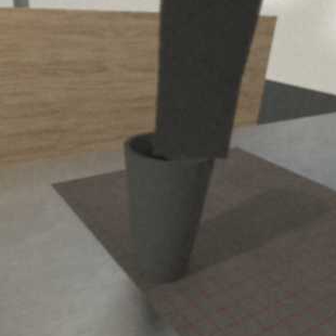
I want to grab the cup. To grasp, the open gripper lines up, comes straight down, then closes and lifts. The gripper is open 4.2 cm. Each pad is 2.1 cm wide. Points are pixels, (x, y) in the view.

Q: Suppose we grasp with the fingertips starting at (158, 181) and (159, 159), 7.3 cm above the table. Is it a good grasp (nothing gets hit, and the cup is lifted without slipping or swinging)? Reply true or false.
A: true
